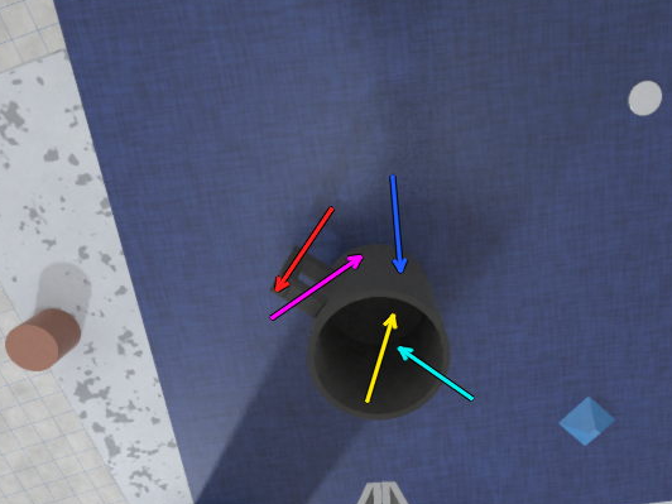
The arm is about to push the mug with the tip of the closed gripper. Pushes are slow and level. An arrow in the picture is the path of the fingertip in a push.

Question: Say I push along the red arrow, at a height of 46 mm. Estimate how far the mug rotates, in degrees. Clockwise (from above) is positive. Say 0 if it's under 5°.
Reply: -29
